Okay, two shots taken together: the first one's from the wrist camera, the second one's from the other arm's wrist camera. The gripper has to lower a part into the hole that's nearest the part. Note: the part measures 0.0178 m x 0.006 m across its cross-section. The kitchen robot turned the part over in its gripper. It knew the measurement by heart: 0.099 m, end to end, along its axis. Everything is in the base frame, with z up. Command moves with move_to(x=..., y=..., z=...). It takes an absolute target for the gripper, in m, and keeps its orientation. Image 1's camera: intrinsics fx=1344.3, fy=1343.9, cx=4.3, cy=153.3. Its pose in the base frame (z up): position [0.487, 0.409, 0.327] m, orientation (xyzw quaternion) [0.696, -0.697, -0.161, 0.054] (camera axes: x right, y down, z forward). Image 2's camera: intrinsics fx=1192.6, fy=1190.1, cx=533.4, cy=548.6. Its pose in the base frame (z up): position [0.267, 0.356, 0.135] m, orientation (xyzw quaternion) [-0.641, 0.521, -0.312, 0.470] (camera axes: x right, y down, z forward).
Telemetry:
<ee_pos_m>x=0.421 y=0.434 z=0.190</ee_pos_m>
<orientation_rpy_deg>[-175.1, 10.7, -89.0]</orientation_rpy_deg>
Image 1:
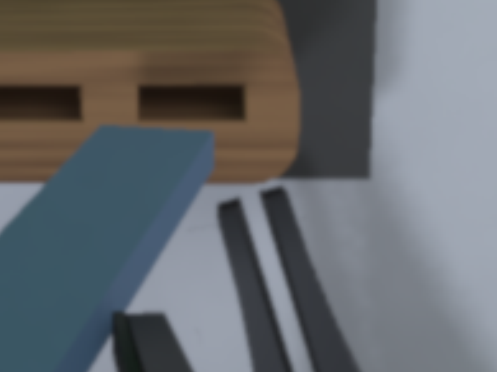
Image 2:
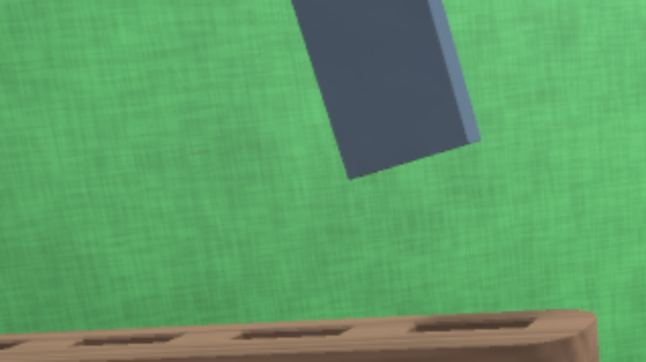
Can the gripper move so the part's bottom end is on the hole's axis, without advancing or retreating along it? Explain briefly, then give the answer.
Now at x=0.421 y=0.434 z=0.190
Move by x=0.001 y=-0.005 z=0.000
x: 0.421 + 0.001 = 0.422
y: 0.434 - 0.005 = 0.429
z: 0.190 + 0.000 = 0.190
Answer: move_to(x=0.422, y=0.429, z=0.190)
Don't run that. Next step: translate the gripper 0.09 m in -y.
move_to(x=0.421, y=0.344, z=0.190)
